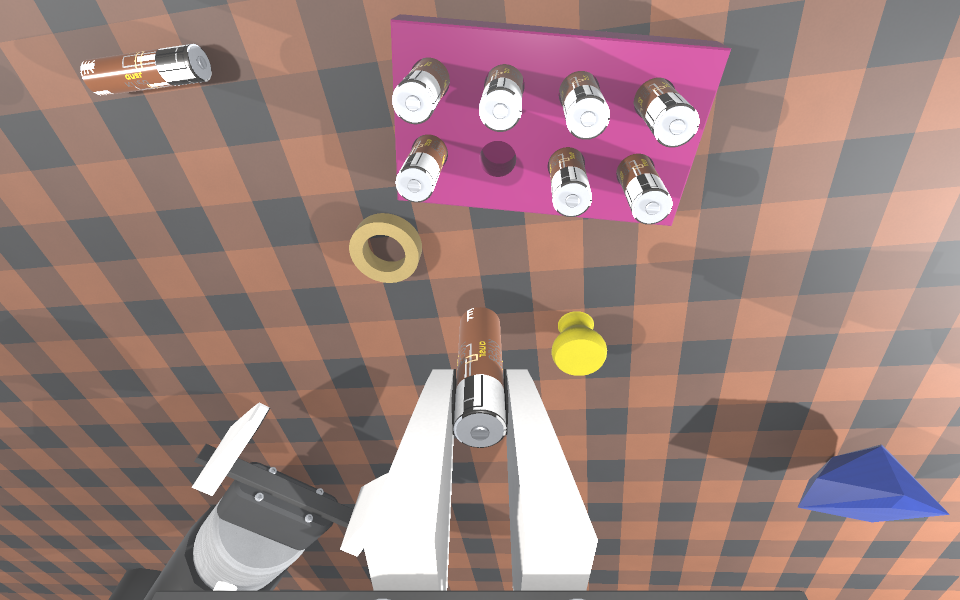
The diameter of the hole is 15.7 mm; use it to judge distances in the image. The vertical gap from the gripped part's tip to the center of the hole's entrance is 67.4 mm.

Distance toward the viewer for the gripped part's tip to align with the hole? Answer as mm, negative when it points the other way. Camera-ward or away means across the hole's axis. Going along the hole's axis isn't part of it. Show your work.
Leading end at x=480, y=323, hole at x=497, y=159
Gap along the axis ≈ 67.4 mm
Pushed straight in, it lands at x=491, y=232
Its miss has a component of 73.5 px away from the viewer
Scale that way ≈ 2.08 px/mm
Offset = 73.5 / 2.08 = 35.3 mm
Answer: +35.3
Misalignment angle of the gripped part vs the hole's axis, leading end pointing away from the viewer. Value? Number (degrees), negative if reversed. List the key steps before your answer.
If it were straight, the gripped part would be seen about 39° from end-on
It's seen about 35° from end-on
Its back end leans 39 - 35 = 4° toward the viewer, so its leading end points away from the viewer
Answer: +4
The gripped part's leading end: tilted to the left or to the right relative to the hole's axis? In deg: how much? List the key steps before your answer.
Leading end at x=480, y=323
50 mm back along its center line: x=480, y=431
If it were straight, that would be at x=465, y=438
The difference has a component of 13.3 px to the right
At about 3.68 px/mm, that's 13.3 / 3.68 = 3.6 mm
Its back end leans asin(3.6 / 50) = 4° that way, so its leading end points to the left
Answer: Left, 4 degrees
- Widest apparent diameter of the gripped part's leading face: 40 px
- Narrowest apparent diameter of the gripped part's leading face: 32 px
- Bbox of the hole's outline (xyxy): [479, 140, 516, 176]
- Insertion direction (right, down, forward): [0.08, -0.59, 0.80]
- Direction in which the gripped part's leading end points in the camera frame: [0.00, -0.54, 0.84]
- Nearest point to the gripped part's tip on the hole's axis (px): x=487, y=236
